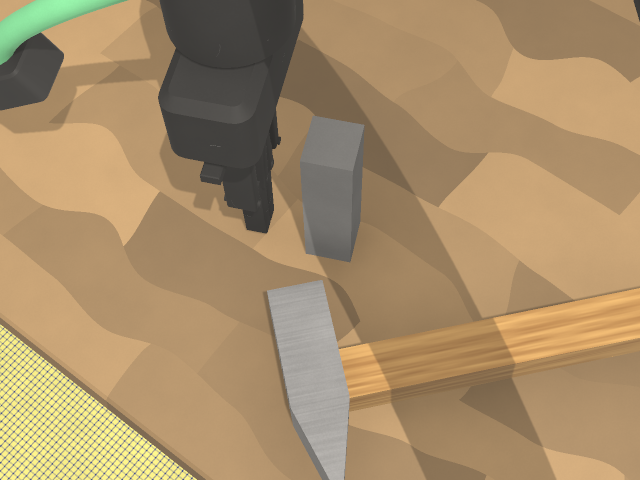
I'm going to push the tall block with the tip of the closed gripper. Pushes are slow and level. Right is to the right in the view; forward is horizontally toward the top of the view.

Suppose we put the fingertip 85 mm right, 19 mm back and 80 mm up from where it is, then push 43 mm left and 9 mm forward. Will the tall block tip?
Yes.
